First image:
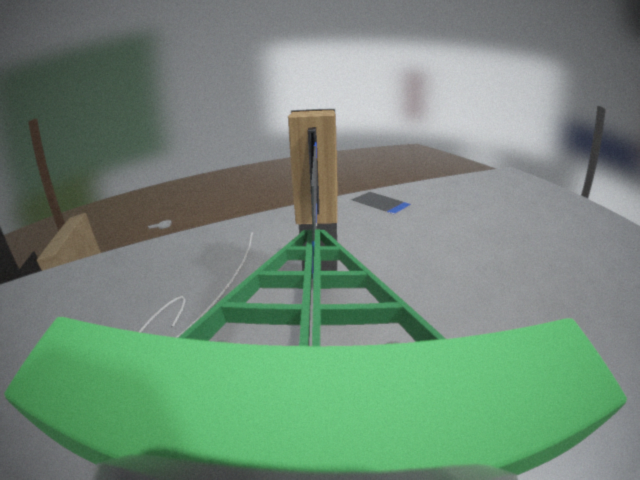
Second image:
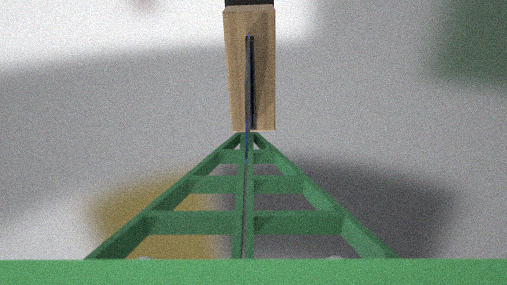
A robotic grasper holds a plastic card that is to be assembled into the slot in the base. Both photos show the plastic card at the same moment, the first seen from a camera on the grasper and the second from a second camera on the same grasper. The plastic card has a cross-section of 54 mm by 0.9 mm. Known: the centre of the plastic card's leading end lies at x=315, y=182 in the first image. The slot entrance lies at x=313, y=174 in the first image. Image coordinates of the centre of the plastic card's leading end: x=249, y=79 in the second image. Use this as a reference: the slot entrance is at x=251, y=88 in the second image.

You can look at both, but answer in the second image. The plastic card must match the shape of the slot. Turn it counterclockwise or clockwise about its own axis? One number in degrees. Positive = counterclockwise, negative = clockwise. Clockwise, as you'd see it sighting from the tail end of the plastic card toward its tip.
+2

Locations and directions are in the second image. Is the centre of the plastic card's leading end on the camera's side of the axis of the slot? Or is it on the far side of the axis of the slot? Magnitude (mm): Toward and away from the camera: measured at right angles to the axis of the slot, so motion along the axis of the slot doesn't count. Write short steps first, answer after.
The second image: tip at x=249, y=79, slot at x=251, y=88
The first image: tip at x=315, y=182, slot at x=313, y=174
Let g be the gap along the axis, d the offset away from the second image's camera, and s the offset to the right in the second image
s ≈ -1.5 mm
In the second image it looks -5.5 mm out along the axis: 0.33 g + 0.94 d + 0.01 s = -5.5
In the first image it looks 5.6 mm out along the axis: 0.28 g - 0.96 d + 0.04 s = 5.6
Solving: g = 0.1 mm, d = -5.9 mm
Answer: camera's side, 5.9 mm

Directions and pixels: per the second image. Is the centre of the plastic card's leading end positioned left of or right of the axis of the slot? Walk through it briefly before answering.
Tip at x=249, y=79, slot at x=251, y=88
Gap along the axis ≈ 0.2 mm
Pushed straight in, it lands at x=249, y=79
Its miss has a component of 2.4 px left
Scale that way ≈ 1.61 px/mm
Offset = 2.4 / 1.61 = 1.5 mm
Answer: left

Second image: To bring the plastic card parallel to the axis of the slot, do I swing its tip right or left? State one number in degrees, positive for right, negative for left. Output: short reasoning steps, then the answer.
Tip at x=249, y=79
50 mm back along its center line: x=248, y=112
If it were straight, that would be at x=248, y=112
The difference has a component of 0.0 px right
At about 2.12 px/mm, that's 0.0 / 2.12 = 0.0 mm
Its tail end leans asin(0.0 / 50) = 0° that way
Answer: 0
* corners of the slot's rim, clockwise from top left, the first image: x=310, y=134, x=313, y=134, x=316, y=210, x=314, y=210
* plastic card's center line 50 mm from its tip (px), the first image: x=314, y=213
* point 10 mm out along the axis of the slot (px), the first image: x=313, y=178
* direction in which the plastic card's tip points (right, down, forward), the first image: [0.00, -0.49, 0.87]
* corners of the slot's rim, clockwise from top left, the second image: x=248, y=45, x=250, y=45, x=253, y=126, x=251, y=126
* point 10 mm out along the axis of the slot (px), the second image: x=251, y=94
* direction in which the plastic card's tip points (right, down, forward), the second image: [0.00, -0.49, 0.87]
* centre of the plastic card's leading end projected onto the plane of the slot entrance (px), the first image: x=315, y=182
